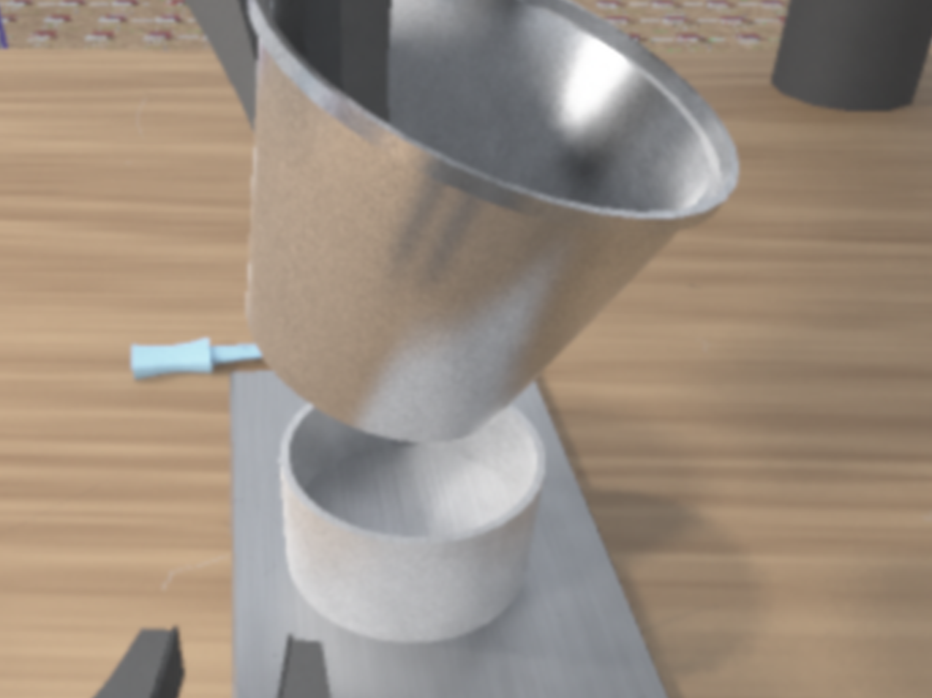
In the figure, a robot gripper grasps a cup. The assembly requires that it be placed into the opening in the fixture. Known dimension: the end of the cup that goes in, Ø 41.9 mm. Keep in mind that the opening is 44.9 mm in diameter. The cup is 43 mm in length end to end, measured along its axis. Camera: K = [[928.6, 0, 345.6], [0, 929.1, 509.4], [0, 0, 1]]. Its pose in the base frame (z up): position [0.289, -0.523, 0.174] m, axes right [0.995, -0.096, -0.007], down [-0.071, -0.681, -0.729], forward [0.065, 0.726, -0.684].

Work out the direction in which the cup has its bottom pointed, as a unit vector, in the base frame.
[-0.30, 0.13, -0.95]
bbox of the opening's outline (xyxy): [288, 378, 536, 537]
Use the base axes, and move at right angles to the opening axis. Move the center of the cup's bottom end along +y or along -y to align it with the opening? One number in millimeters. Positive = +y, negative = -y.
10.2
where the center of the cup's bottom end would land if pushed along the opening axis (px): [379, 490]
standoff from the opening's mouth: 30.6 mm
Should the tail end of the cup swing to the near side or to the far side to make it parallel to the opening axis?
far side
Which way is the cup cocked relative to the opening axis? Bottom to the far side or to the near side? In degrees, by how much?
far side, 5 degrees
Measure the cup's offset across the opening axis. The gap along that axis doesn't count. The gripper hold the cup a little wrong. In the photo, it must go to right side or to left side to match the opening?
Right side
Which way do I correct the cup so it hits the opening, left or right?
right
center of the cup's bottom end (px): [383, 338]
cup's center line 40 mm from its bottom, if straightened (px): [389, 55]
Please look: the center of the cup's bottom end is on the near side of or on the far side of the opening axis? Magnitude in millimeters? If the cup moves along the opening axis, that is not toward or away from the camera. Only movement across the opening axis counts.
near side, 11.2 mm
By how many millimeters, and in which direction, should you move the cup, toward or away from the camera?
11.2 mm away from the camera
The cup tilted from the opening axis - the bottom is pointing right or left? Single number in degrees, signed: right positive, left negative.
-18
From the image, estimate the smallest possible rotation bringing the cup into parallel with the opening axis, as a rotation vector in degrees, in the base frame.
[-8, -17, 0]
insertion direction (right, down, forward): [0.01, 0.73, 0.68]
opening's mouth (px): [412, 450]
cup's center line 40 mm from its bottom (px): [493, 85]
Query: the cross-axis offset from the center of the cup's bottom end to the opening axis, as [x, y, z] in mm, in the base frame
[7.2, 10.2, 0.0]
